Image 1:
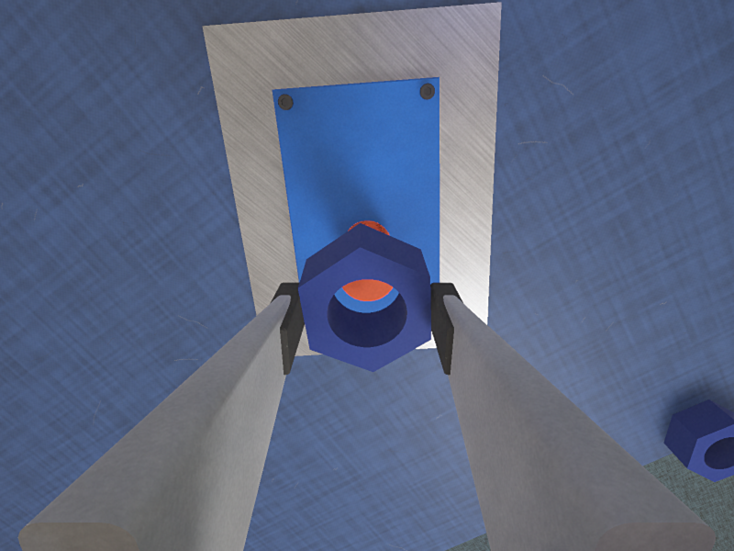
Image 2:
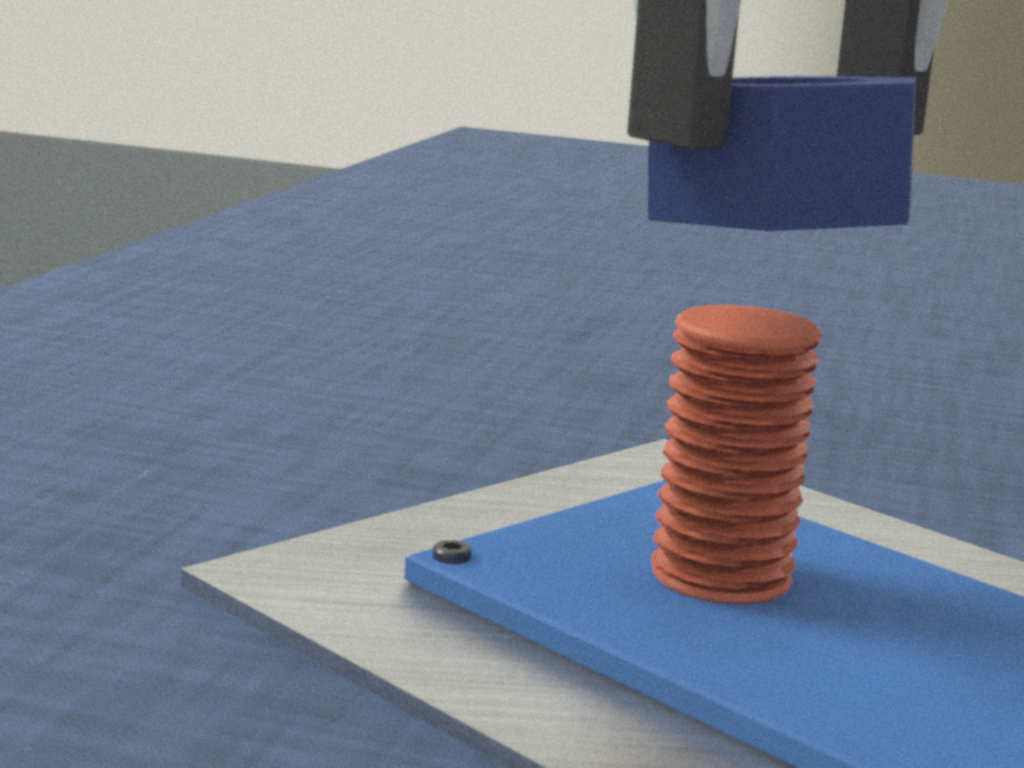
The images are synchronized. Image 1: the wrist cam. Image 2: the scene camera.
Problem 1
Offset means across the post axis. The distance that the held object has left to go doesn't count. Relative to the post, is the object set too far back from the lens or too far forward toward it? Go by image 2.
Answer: Too far forward toward the lens, 2 mm.
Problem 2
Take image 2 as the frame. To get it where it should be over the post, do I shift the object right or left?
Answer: left
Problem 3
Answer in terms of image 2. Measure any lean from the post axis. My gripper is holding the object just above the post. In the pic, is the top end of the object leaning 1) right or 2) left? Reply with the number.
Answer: 2
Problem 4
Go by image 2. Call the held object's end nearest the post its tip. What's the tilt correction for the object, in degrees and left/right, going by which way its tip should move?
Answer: 5° left
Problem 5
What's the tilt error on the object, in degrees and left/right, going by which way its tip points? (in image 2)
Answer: 5° right
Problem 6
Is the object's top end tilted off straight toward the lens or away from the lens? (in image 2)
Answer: Away from the lens, 3 degrees.
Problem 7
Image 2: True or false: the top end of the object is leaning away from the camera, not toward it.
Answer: True
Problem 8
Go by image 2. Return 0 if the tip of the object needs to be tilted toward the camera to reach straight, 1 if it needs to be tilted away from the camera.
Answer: 1
